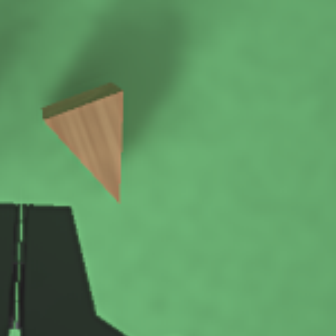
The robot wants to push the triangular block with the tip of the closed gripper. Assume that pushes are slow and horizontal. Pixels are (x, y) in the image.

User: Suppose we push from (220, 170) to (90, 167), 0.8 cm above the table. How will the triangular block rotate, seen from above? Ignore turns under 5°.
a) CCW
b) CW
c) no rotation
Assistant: b
